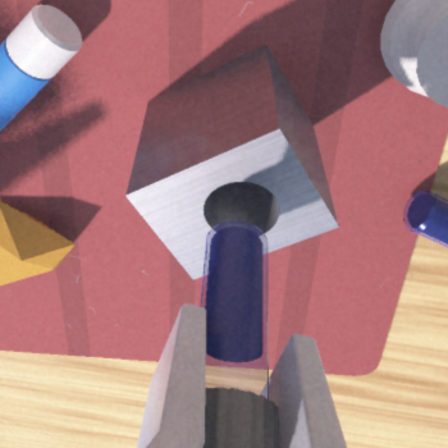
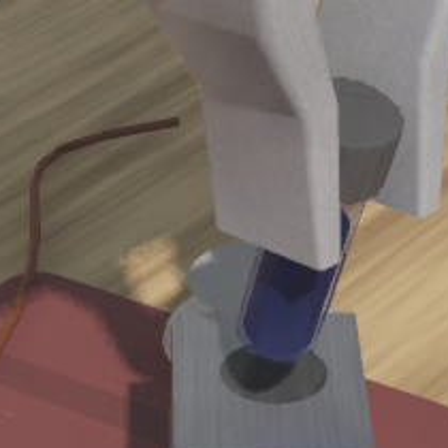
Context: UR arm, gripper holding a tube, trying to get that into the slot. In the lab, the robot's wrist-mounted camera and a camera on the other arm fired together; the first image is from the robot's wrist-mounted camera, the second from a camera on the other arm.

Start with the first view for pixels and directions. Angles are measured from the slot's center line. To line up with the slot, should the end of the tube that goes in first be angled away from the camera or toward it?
away

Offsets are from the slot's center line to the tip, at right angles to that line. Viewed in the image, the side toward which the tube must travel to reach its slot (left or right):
Right

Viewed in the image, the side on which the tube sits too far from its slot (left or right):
Left

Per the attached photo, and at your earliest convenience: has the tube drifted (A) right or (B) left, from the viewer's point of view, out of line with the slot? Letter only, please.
B

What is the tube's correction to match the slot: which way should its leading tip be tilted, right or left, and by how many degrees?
Left, 3.4 degrees
